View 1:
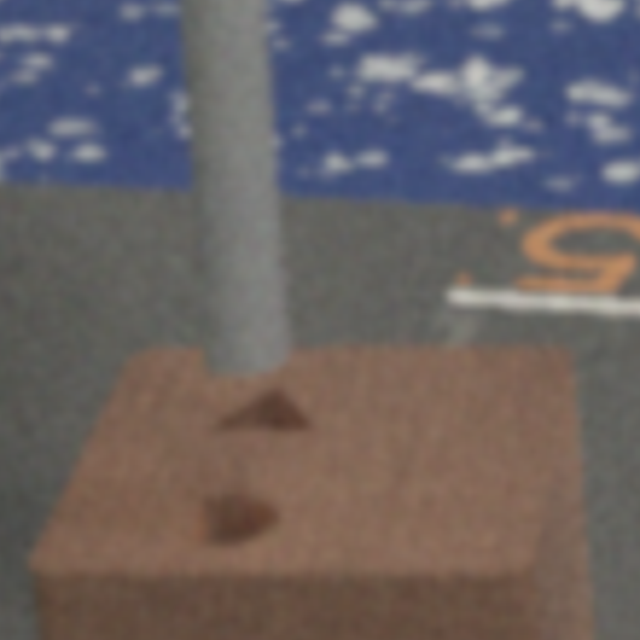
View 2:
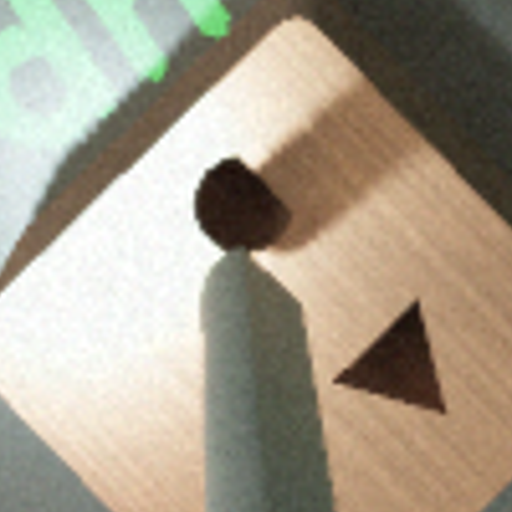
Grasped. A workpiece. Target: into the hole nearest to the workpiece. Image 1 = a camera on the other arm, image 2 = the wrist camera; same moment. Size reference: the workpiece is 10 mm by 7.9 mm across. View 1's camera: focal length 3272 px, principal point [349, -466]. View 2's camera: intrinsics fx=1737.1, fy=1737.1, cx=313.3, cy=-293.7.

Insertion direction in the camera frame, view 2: [0.00, 0.01, 1.00]
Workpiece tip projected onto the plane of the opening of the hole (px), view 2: [257, 246]

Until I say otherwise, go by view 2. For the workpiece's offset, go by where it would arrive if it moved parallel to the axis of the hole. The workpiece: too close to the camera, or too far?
Too far
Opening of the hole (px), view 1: [226, 520]

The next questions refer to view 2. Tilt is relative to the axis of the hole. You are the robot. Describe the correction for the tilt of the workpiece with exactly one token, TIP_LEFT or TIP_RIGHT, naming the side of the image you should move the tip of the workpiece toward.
TIP_RIGHT

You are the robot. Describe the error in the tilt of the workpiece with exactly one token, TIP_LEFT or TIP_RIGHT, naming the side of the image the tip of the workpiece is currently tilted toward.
TIP_LEFT
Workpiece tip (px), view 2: [251, 295]
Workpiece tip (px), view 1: [240, 359]

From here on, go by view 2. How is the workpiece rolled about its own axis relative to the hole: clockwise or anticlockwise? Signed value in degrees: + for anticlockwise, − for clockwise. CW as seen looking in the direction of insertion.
1
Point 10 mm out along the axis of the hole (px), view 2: [239, 232]
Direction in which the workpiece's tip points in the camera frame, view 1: [0.07, 0.99, 0.08]

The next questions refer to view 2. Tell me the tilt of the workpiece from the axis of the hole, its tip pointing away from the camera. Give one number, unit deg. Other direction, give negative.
-4

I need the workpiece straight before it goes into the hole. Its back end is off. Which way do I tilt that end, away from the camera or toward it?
Toward the camera.
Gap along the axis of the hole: 0.0156 m
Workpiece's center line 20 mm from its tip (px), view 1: [226, 168]
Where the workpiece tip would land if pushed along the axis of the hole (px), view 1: [253, 500]
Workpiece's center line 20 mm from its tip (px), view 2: [260, 390]
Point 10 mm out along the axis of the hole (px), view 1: [217, 429]
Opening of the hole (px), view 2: [243, 204]

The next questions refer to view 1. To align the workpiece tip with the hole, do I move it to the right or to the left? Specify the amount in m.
0.0030 m left
